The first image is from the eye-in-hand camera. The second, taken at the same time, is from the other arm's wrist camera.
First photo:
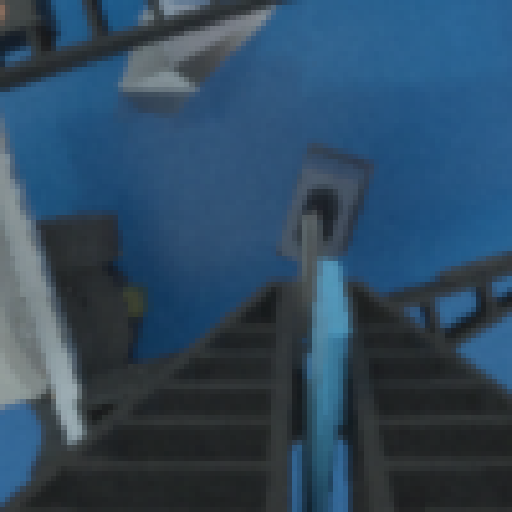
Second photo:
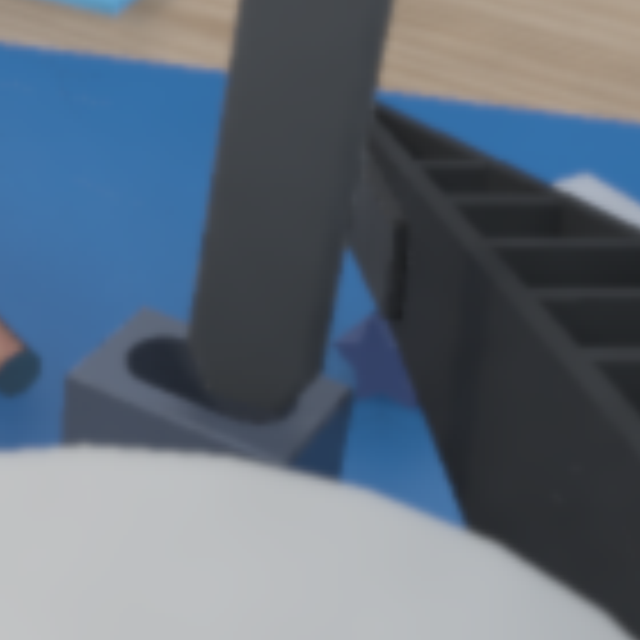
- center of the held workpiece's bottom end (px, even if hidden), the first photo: (310, 234)
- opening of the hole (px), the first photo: (317, 219)
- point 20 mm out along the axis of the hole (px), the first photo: (310, 232)
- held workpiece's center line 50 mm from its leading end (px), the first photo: (313, 282)
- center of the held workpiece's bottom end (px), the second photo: (246, 394)
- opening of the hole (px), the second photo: (210, 378)
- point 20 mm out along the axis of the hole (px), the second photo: (234, 175)
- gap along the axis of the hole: 0.3 mm
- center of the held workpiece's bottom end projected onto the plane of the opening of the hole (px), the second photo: (246, 397)
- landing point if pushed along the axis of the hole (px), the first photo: (310, 234)

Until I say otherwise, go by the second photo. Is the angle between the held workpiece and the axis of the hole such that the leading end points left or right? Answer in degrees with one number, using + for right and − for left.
-2

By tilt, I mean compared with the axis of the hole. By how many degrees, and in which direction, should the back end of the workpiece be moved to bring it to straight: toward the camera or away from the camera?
5°, toward the camera

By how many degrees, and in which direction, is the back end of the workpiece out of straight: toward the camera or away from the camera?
5°, away from the camera

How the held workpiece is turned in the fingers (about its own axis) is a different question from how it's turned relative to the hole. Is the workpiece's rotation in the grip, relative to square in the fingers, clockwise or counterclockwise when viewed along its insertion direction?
Clockwise

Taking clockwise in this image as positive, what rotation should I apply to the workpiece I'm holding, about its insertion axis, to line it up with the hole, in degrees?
+12°

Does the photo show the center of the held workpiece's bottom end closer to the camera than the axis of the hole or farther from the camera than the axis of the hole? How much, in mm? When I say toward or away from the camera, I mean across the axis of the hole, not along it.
closer, 2.0 mm
